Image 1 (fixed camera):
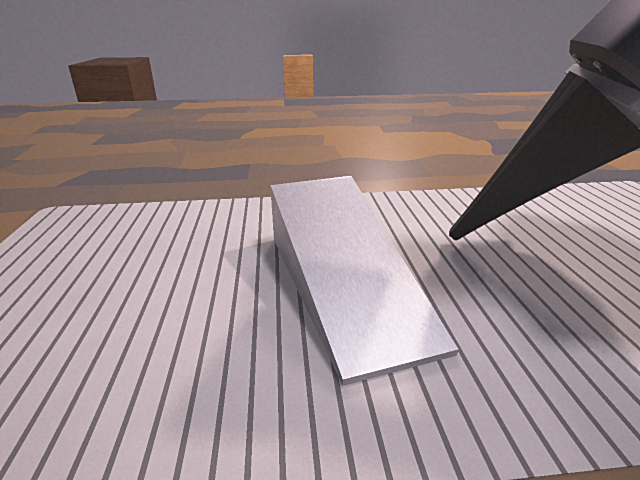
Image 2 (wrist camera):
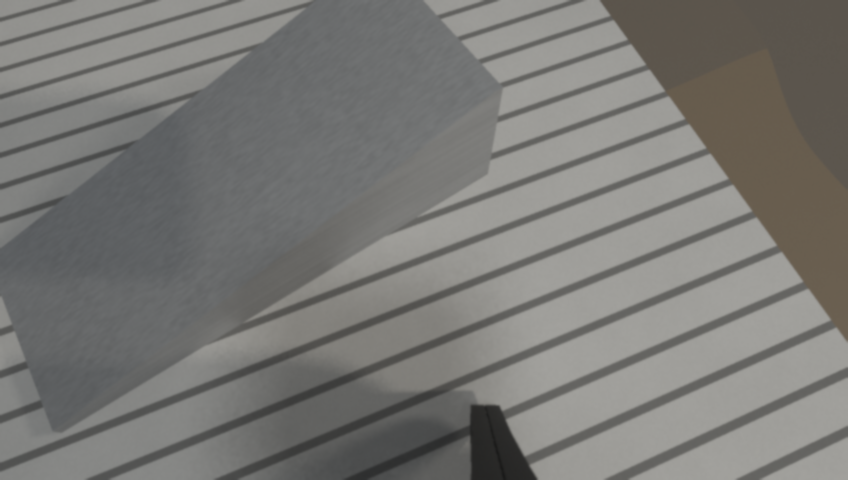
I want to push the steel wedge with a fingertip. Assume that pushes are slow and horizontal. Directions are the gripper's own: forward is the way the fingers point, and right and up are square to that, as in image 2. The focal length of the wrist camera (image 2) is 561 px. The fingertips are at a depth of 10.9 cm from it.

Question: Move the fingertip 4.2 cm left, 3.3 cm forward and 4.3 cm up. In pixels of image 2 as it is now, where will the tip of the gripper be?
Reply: (298, 172)

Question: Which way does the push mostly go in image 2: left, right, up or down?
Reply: up

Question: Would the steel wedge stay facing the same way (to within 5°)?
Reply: Yes
